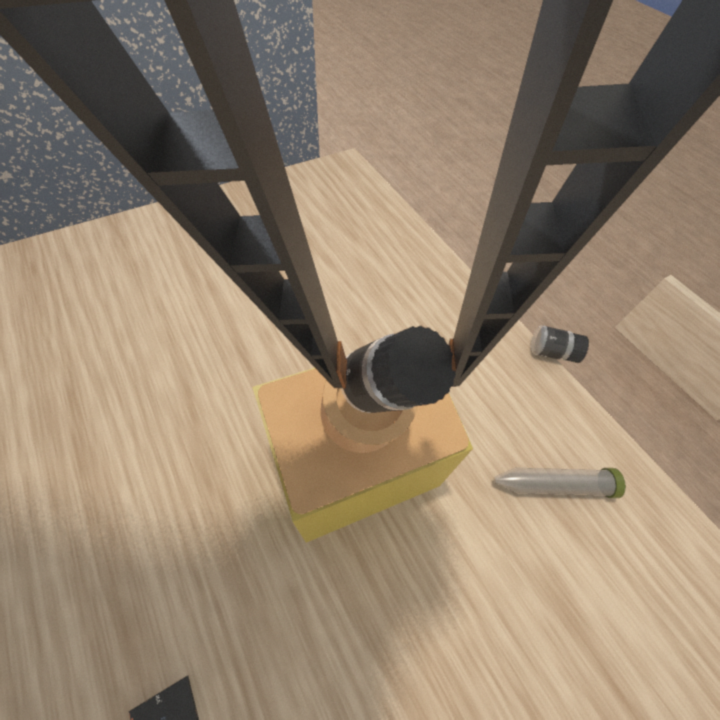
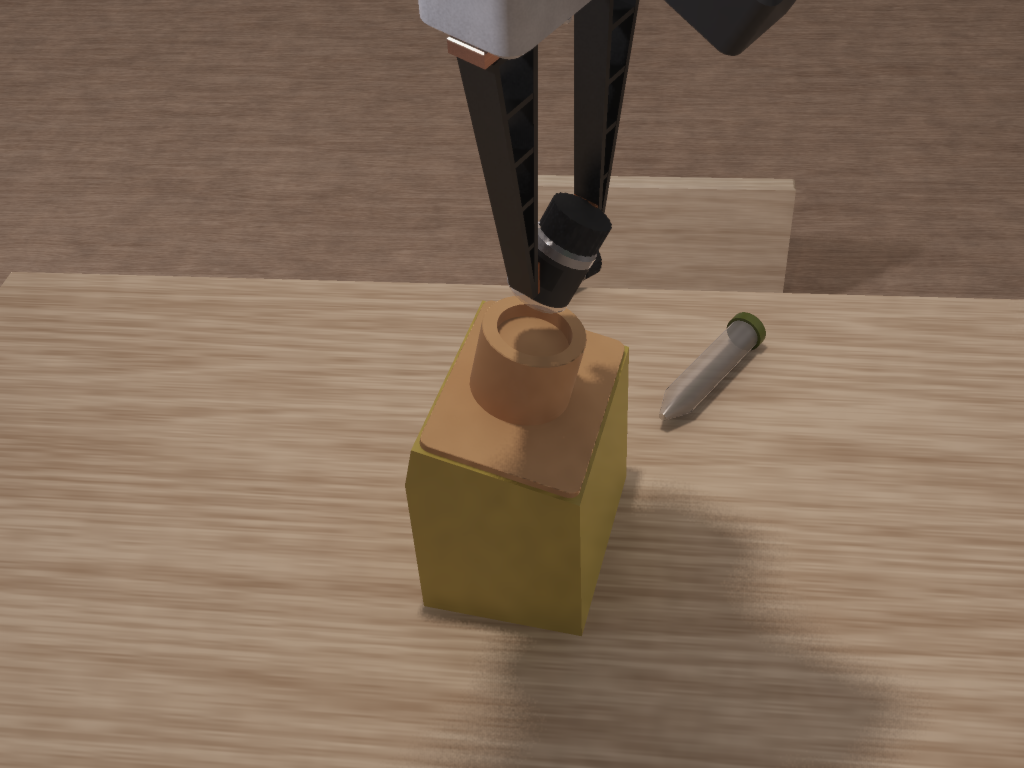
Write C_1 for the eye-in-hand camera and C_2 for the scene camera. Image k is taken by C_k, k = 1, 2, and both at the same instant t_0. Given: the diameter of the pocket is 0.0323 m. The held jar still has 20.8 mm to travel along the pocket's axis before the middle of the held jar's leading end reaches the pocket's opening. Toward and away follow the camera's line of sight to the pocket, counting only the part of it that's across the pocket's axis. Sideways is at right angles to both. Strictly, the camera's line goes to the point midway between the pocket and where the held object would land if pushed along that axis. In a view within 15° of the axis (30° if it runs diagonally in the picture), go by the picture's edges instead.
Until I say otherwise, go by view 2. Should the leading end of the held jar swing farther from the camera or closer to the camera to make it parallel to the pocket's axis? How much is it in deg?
Farther, 13°

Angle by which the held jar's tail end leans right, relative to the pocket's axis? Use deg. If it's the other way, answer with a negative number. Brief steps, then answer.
Leading end at (534, 295)
30 mm back along its center line: (569, 235)
If it were straight, that would be at (549, 236)
The difference has a component of 19.3 px right
At about 2.57 px/mm, that's 19.3 / 2.57 = 7.5 mm
Its tail end leans asin(7.5 / 30) = 14° that way, so its leading end points left
Answer: 14

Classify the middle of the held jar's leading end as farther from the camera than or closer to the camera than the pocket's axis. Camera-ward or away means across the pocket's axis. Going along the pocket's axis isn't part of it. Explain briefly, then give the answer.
View 2: leading end at (534, 295), pocket at (534, 329)
View 1: leading end at (367, 380), pocket at (371, 396)
Let g be the gap along the axis, d the offset away from view 2's camera, and s the offset to the right in view 2
s ≈ -3.5 mm
In view 2 it looks 13.5 mm out along the axis: 0.76 g + 0.65 d = 13.5
In view 1 it looks 4.7 mm out along the axis: 0.28 g + 0.82 d - 0.5 s = 4.7
Solving: g = 20.7 mm, d = -3.5 mm
Answer: Closer

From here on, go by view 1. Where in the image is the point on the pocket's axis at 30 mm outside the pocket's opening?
(382, 378)

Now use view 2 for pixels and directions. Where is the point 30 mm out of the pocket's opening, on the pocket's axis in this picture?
(548, 274)

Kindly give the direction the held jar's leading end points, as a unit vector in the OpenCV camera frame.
[-0.44, 0.74, 0.51]

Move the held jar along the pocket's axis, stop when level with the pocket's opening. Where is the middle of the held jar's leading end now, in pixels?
(525, 332)

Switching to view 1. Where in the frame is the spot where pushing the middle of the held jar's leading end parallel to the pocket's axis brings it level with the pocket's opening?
(361, 392)
